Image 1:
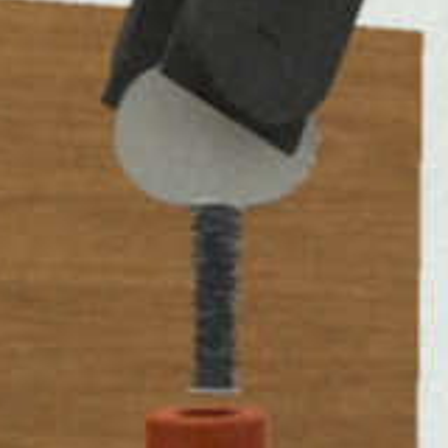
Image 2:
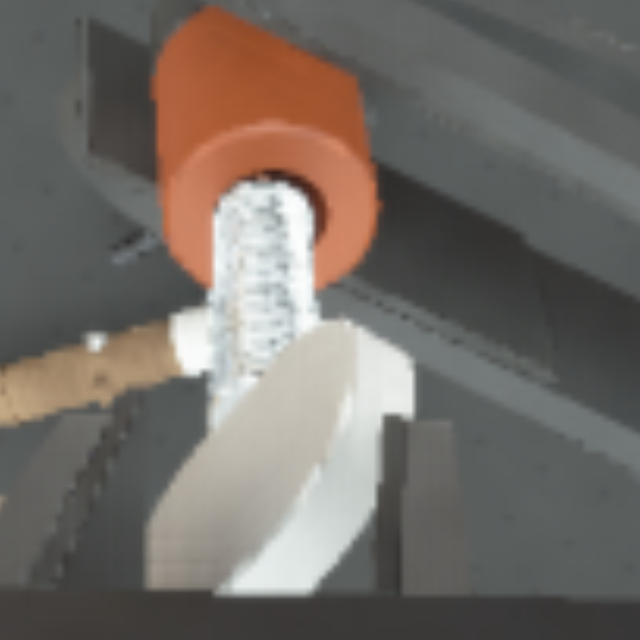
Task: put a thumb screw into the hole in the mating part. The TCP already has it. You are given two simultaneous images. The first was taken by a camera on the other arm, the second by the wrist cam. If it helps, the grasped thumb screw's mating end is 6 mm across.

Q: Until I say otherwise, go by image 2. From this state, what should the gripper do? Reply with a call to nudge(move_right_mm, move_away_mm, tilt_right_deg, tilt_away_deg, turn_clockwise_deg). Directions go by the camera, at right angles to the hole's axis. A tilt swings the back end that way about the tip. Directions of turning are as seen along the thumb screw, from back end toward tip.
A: nudge(0.5, 1.3, 3, 3, 0)
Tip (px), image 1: (214, 393)
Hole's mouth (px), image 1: (207, 412)
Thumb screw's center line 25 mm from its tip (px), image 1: (216, 157)
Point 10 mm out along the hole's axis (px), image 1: (206, 319)
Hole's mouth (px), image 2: (271, 217)
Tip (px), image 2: (263, 219)
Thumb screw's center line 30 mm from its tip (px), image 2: (263, 533)
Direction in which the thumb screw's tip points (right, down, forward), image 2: [-0.06, -0.56, 0.83]
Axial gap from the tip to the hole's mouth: 2.0 mm
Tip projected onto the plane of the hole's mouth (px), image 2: (261, 200)
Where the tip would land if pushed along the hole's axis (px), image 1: (214, 411)
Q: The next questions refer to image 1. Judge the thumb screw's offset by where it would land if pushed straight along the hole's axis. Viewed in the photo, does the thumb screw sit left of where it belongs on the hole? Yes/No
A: No
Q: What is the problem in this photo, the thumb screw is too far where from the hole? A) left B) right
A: B
